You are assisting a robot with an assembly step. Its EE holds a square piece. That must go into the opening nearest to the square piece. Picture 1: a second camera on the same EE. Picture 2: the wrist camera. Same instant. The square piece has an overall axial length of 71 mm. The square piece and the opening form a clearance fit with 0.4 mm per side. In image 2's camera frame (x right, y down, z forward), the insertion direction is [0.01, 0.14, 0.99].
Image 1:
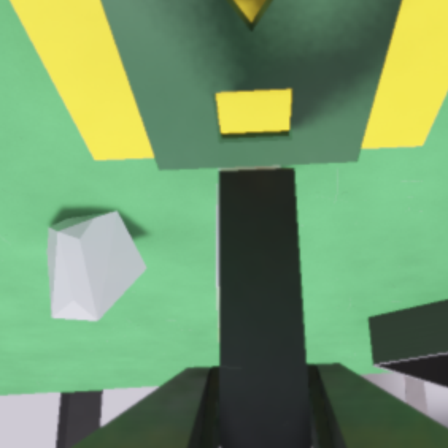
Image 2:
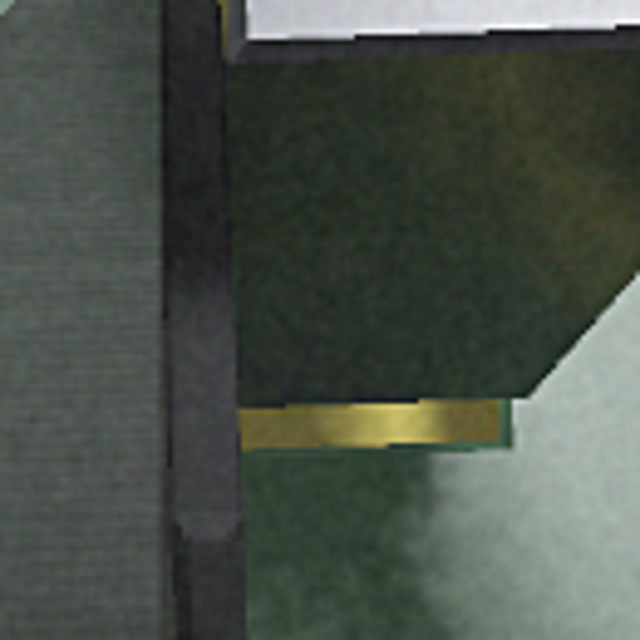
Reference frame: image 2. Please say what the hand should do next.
It's lined up and straight, so push it straight in.
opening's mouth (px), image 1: (254, 118)
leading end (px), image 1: (257, 187)
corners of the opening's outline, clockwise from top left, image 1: (215, 95), (292, 91), (289, 138), (221, 141)
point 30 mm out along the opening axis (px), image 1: (258, 245)
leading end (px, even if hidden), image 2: (371, 258)
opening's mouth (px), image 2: (356, 306)
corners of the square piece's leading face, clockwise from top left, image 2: (228, 127), (503, 117), (517, 390), (238, 401)
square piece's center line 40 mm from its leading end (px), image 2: (430, 61)
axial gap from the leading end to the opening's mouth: 17.3 mm
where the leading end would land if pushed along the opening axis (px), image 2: (355, 312)
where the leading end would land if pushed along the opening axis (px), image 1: (254, 117)
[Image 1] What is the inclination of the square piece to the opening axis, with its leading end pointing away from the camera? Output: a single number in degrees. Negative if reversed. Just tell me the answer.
0
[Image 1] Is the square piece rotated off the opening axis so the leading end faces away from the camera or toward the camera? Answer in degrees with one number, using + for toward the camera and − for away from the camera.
0
